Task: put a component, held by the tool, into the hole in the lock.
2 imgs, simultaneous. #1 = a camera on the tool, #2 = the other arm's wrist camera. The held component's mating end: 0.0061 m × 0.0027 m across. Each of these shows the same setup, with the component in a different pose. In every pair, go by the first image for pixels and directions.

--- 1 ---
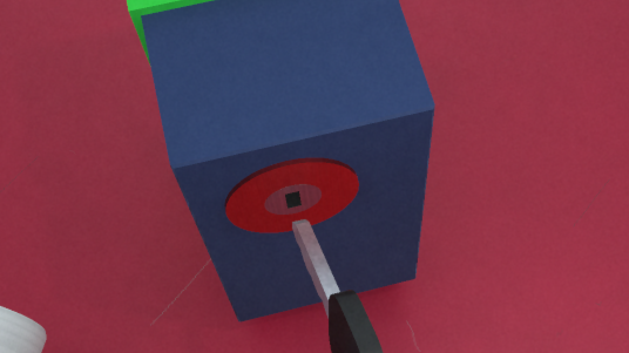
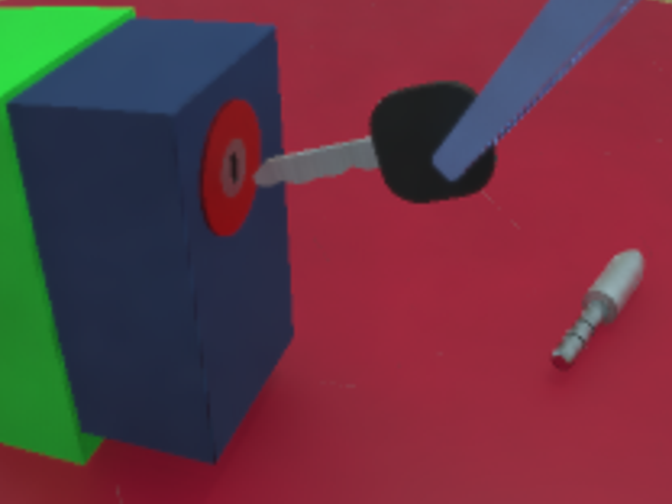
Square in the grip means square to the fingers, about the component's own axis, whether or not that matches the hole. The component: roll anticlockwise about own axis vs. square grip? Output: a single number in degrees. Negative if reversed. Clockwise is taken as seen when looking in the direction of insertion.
-2

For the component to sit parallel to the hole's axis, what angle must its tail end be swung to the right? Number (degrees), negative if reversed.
-6

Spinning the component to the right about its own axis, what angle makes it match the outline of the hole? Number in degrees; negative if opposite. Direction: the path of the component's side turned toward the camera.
-8
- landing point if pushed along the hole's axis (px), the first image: x=293, y=203

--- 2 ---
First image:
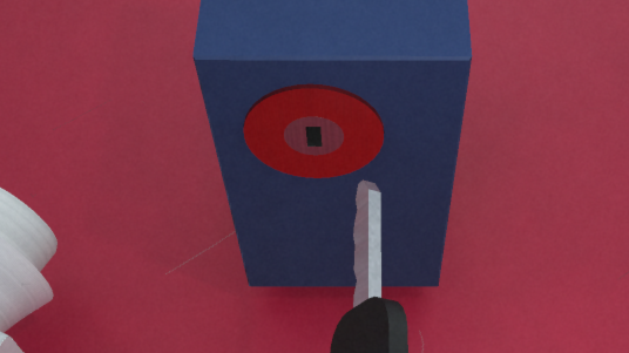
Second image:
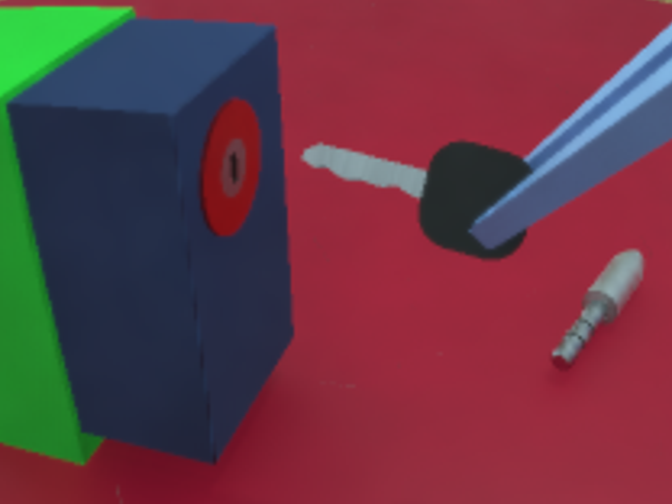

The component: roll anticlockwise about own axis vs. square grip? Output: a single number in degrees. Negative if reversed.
-29

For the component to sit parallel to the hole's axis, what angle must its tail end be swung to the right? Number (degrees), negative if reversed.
0

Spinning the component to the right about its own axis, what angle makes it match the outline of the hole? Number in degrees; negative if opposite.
-29
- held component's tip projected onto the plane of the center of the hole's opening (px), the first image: x=366, y=138

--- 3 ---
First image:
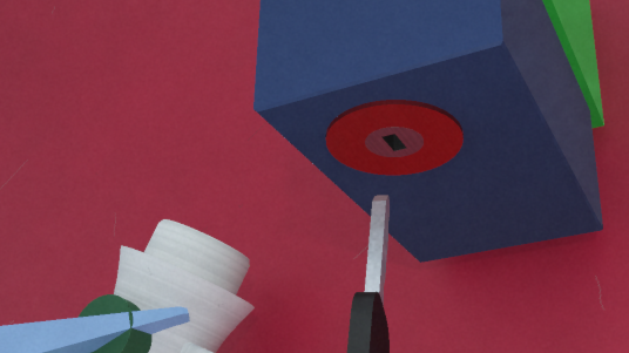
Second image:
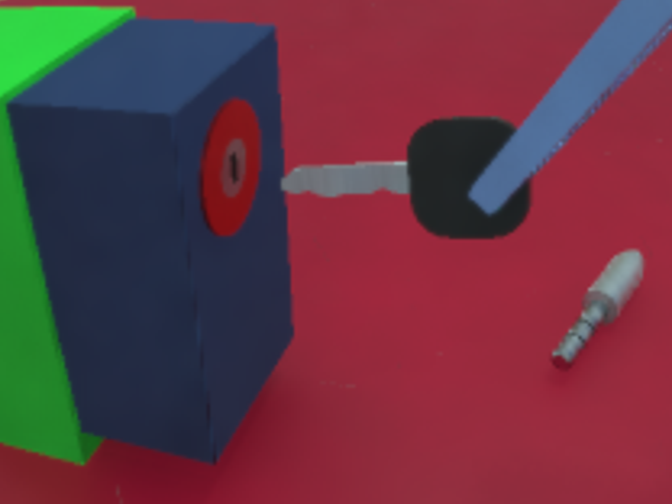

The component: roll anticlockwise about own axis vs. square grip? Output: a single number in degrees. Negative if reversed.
9

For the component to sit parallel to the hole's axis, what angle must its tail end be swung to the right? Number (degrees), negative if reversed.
4

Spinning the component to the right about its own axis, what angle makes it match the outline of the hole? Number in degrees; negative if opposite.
-16
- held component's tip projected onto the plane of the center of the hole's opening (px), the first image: x=382, y=146
